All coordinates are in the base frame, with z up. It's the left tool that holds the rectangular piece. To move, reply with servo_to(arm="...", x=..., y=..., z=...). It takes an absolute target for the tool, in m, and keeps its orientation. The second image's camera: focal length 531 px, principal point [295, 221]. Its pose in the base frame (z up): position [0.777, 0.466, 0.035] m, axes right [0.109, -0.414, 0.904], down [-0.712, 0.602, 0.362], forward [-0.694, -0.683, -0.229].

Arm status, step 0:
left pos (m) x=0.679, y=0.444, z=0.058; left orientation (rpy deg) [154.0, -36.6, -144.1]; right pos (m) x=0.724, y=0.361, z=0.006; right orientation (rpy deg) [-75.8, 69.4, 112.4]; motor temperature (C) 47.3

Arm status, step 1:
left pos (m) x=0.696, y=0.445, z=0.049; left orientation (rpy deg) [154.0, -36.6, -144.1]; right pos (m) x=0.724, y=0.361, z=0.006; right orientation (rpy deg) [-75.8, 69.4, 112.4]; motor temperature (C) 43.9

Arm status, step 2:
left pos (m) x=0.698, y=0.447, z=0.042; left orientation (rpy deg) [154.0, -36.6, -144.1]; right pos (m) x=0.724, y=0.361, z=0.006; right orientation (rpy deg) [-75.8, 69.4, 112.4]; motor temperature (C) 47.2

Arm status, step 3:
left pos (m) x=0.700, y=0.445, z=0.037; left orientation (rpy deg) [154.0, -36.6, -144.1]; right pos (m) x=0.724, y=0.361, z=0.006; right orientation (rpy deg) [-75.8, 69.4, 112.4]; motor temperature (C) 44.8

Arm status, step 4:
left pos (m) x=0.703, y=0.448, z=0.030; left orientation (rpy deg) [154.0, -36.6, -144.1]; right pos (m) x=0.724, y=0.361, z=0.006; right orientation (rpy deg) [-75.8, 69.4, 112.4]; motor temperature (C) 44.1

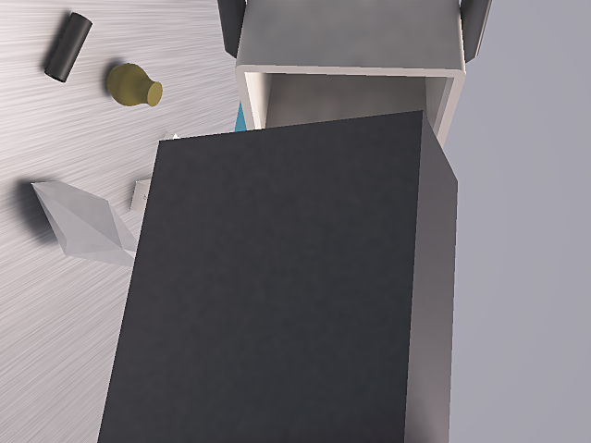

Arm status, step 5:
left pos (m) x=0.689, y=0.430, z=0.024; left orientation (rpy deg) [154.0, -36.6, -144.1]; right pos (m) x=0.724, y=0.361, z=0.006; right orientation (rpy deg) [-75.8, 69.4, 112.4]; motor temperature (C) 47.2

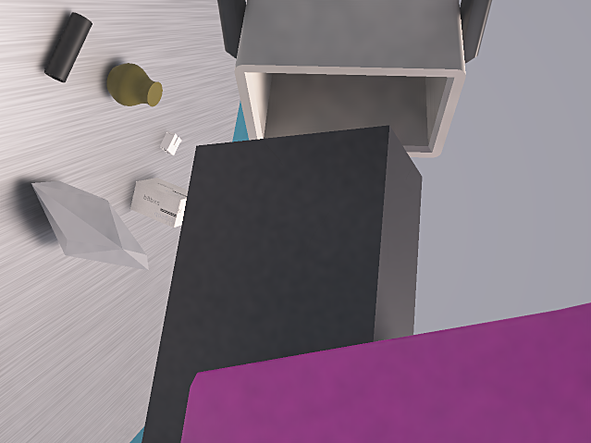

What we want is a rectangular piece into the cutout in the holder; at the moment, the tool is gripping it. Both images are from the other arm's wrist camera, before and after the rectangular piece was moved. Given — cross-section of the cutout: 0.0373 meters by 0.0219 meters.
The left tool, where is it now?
x=0.689, y=0.430, z=0.024
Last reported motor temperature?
47.2 C
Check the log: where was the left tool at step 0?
x=0.679, y=0.444, z=0.058
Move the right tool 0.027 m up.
servo_to(arm="right", x=0.724, y=0.361, z=0.033)
